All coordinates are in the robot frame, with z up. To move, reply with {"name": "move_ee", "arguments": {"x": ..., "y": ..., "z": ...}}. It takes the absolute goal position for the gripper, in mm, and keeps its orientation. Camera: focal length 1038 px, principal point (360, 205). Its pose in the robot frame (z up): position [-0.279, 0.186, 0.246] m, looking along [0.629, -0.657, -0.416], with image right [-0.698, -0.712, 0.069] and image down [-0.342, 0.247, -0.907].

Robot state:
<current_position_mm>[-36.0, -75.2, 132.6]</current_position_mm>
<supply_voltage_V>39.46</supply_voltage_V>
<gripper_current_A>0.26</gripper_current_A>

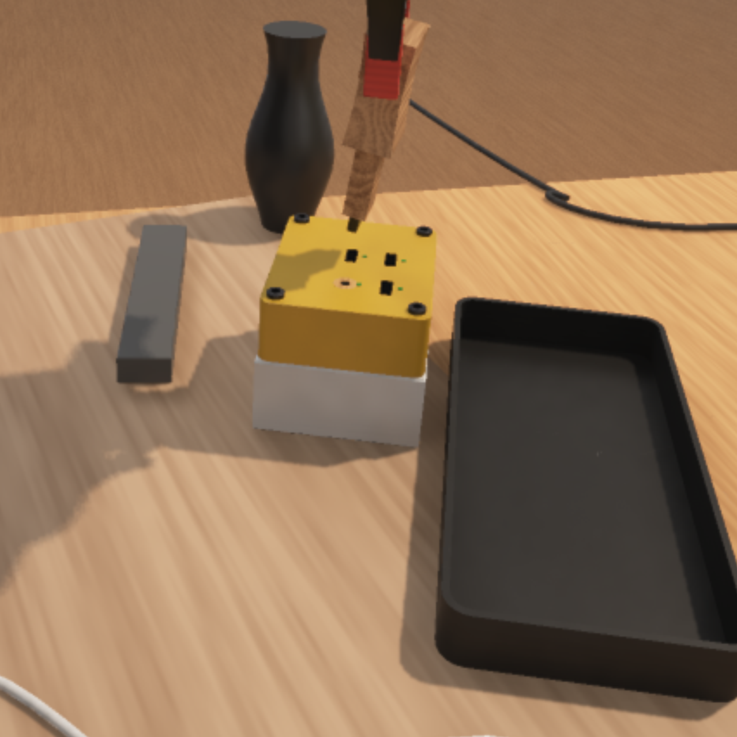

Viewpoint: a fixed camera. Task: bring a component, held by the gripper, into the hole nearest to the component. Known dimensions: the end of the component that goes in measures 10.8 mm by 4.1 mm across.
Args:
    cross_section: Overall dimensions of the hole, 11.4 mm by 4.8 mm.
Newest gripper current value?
0.26 A
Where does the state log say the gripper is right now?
[-36.0, -75.2, 132.6]
